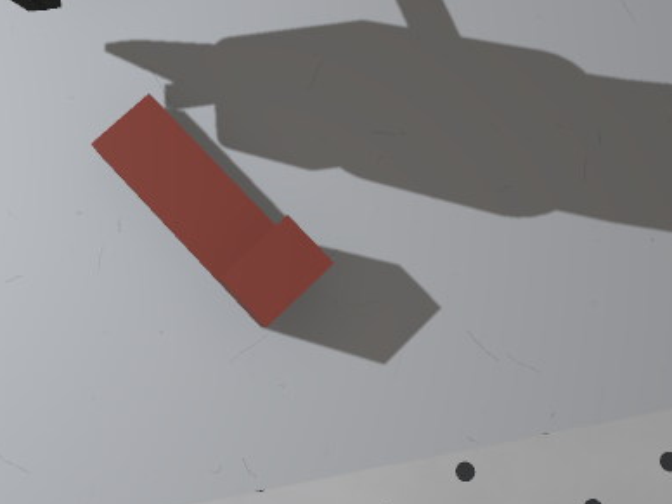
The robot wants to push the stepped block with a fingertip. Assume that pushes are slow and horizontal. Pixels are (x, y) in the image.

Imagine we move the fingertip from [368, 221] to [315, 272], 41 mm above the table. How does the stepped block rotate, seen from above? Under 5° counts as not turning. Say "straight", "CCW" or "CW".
CW
